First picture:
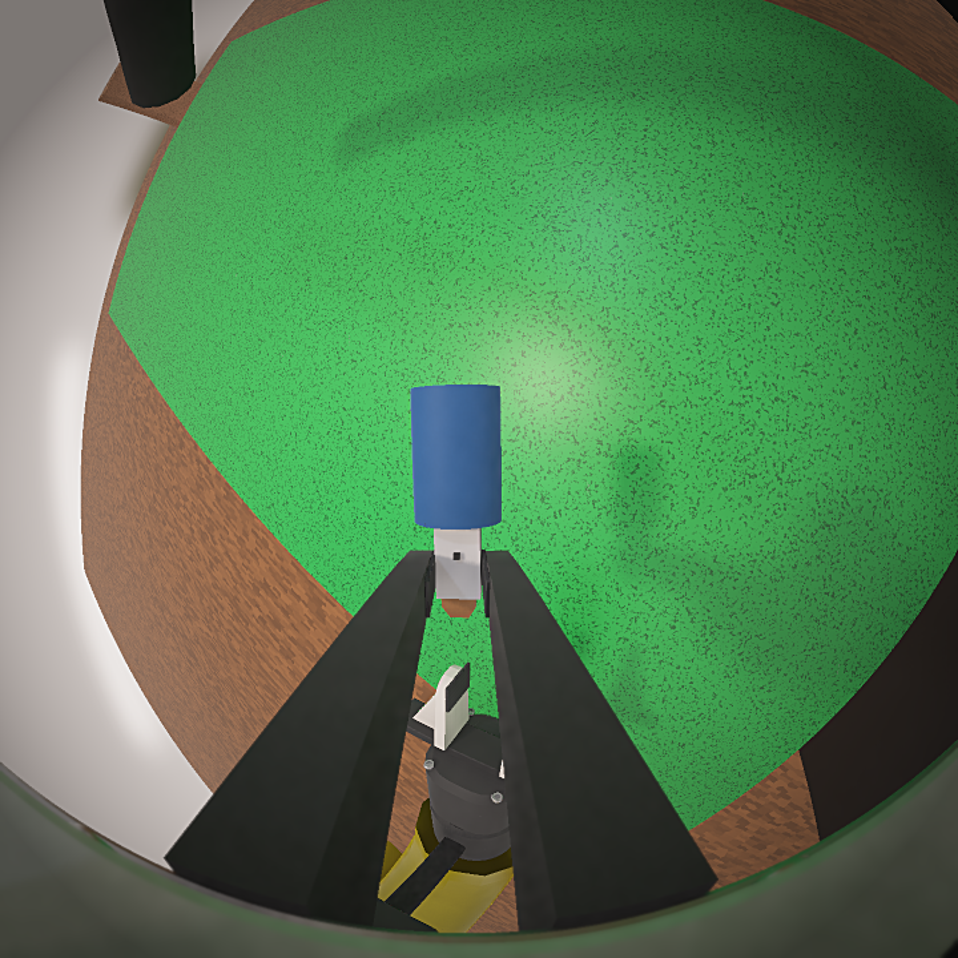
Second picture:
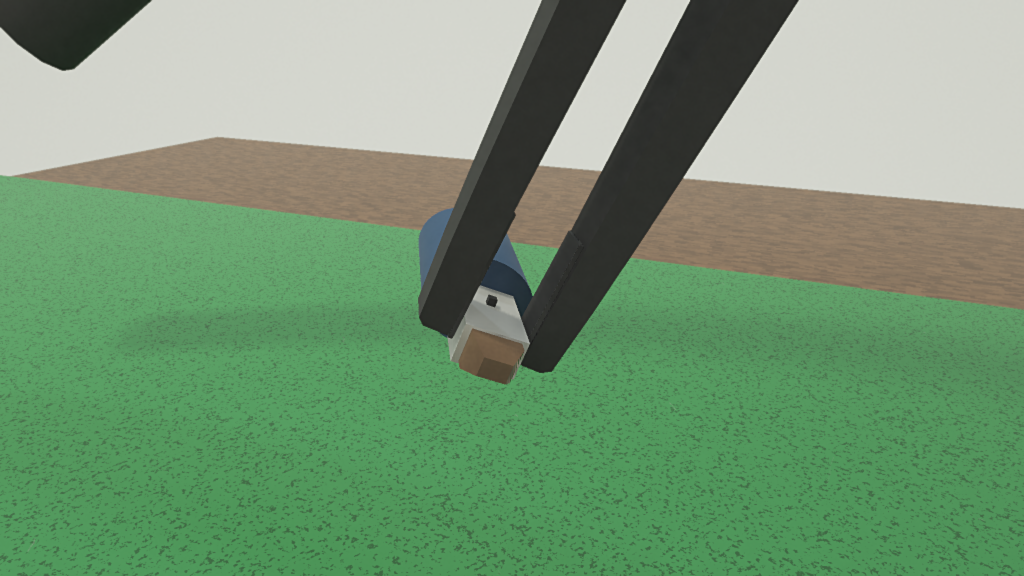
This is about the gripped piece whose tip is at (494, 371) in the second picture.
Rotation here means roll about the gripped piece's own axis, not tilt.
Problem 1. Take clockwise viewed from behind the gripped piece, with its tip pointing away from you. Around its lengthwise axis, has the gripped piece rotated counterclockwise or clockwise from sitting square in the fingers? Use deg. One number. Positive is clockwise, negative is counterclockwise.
5

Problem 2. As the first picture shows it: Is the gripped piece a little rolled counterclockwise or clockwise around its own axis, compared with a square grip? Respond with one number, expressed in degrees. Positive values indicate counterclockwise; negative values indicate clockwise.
-5

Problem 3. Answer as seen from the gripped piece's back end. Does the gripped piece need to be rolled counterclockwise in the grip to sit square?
Yes

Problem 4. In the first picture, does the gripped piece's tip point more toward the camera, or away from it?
Away
